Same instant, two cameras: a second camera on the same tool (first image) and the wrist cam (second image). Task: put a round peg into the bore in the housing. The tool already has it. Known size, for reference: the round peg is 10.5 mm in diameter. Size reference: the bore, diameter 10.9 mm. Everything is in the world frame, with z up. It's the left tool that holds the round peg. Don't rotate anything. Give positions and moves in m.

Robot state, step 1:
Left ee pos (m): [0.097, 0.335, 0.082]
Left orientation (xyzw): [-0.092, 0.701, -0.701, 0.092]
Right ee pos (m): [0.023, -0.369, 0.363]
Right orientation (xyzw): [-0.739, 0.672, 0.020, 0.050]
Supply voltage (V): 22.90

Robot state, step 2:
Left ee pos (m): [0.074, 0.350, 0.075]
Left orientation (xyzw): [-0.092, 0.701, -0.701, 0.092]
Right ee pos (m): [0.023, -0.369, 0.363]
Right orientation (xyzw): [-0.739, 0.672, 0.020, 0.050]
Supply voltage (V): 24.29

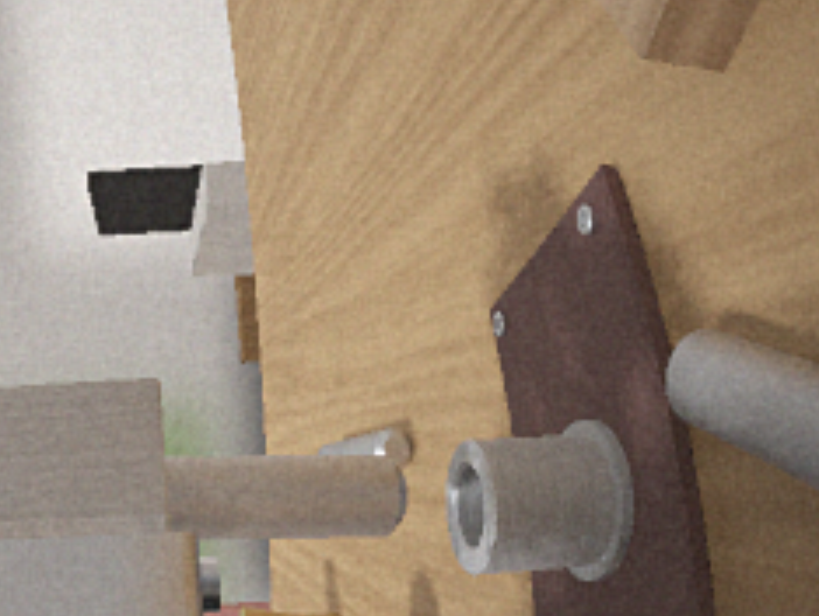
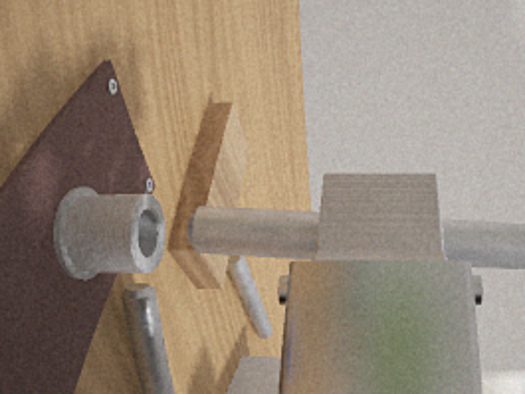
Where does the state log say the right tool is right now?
[0.023, -0.369, 0.363]
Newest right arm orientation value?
[-0.739, 0.672, 0.020, 0.050]
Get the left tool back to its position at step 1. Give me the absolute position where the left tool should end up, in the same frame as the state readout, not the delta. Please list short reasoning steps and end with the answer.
Now at [0.074, 0.350, 0.075]
Move by [0.023, -0.015, 0.007]
x: 0.074 + 0.023 = 0.097
y: 0.350 - 0.015 = 0.335
z: 0.075 + 0.007 = 0.082
Final answer: [0.097, 0.335, 0.082]
